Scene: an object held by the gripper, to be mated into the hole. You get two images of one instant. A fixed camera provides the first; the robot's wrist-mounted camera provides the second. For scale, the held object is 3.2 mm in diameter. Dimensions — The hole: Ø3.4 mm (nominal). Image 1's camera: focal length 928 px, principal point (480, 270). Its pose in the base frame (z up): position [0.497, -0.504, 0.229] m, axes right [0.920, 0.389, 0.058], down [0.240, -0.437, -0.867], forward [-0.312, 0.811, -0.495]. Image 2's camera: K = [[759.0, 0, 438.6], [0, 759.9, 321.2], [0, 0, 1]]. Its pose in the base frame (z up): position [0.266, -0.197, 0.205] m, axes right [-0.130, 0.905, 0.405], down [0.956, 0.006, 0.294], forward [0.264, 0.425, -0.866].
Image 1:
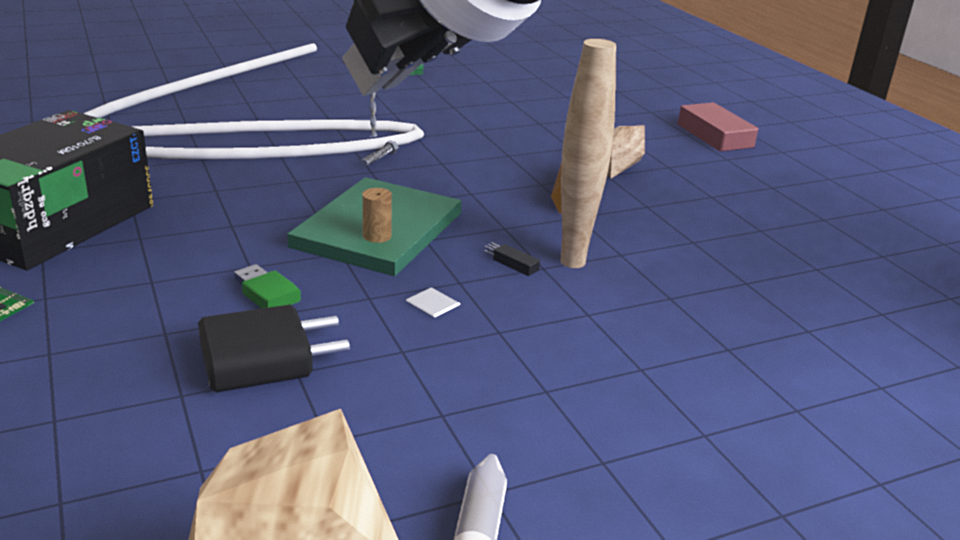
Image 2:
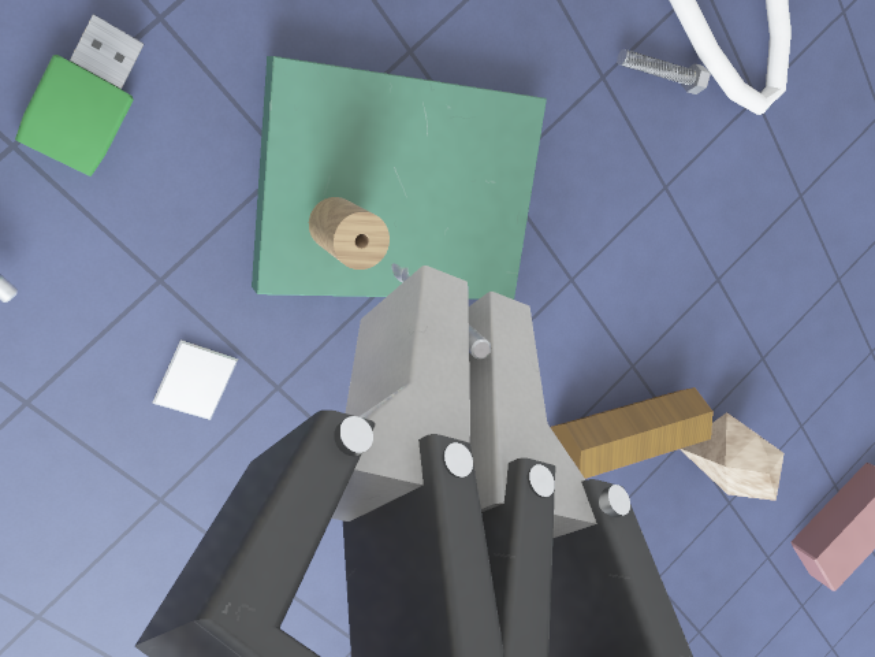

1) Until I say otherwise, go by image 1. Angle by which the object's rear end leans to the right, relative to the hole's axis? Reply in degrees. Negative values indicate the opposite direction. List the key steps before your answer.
Leading end at (373, 136)
20 mm back along its center line: (372, 97)
If it were straight, that would be at (373, 95)
The difference has a component of 1.6 px to the left
At about 2.18 px/mm, that's 1.6 / 2.18 = 0.7 mm
Its rear end leans asin(0.7 / 20) = 2° that way, so its leading end points to the right
Answer: -2

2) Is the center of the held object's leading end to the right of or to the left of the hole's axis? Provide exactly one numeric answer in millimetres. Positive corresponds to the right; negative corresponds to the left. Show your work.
Leading end at (373, 136), hole at (377, 193)
Gap along the axis ≈ 31.3 mm
Pushed straight in, it lands at (373, 195)
Its miss has a component of 3.5 px to the left
Scale that way ≈ 2.04 px/mm
Offset = 3.5 / 2.04 = 1.7 mm
Answer: -1.7

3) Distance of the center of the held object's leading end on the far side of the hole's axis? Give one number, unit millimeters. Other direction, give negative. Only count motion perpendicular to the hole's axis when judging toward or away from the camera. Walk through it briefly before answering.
Image 1: leading end at (373, 136), hole at (377, 193)
Image 2: leading end at (397, 268), hole at (361, 241)
Let g be the gap along the axis, d the offset away from image 1's camera, and s the offset to the right in image 1
s ≈ -1.7 mm
In image 1 it looks 27.3 mm out along the axis: 0.9 g + 0.43 d = 27.3
In image 2 it looks 0.9 mm across the axis (down is positive): -0.83 d + 0.56 s = 0.9
Solving: g = 31.4 mm, d = -2.2 mm
Answer: -2.2

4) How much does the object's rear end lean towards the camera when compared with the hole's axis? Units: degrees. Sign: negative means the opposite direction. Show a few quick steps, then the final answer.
If it were straight, the object would be seen about 68° from end-on
It's seen about 62° from end-on
Its rear end leans 68 - 62 = 6° nearer to the camera, so its leading end points further from the camera
Answer: 6
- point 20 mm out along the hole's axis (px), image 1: (377, 156)
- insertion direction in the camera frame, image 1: [-0.06, 0.87, 0.50]
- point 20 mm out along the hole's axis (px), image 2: (390, 259)
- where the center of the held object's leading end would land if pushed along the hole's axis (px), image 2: (351, 238)

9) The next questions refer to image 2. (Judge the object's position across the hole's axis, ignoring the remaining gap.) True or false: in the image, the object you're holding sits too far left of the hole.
True

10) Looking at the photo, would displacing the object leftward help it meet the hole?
No

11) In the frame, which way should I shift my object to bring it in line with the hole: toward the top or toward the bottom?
bottom

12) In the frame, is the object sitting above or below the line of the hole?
Above
